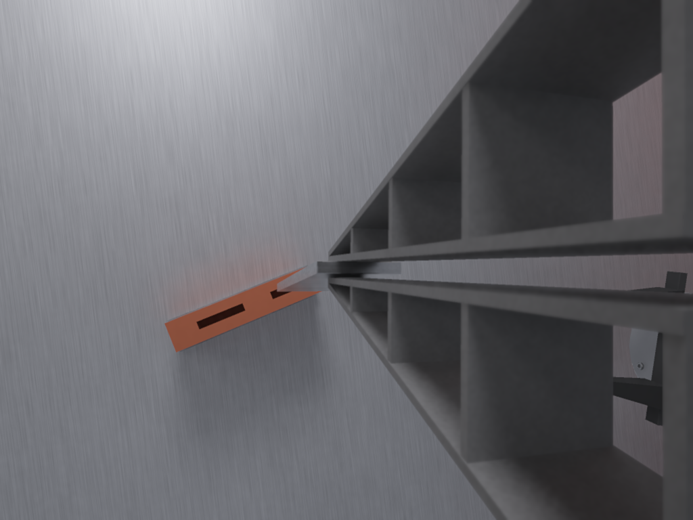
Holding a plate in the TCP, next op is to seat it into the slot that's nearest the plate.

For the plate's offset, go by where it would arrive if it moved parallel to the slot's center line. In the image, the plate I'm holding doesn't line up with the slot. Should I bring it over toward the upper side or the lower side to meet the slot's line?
upper
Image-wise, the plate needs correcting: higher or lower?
Higher
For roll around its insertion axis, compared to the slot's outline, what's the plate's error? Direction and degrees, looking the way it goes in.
Clockwise 22°
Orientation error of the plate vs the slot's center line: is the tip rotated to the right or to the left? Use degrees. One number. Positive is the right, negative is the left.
0
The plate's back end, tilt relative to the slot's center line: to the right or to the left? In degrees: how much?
0 degrees
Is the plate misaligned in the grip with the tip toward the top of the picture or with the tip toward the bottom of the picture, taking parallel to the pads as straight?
down
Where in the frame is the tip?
[304, 287]
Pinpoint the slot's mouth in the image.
[292, 286]
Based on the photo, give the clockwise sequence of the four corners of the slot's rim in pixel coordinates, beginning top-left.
[269, 292], [312, 274], [315, 281], [272, 299]
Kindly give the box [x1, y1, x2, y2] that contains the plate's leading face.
[277, 283, 330, 291]
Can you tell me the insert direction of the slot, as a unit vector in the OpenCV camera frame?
[-0.26, 0.12, 0.96]
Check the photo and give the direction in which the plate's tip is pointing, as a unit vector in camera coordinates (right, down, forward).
[-0.26, 0.12, 0.96]
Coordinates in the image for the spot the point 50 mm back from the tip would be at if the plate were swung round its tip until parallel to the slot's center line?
[327, 279]
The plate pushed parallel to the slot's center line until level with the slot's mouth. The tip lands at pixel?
[288, 293]
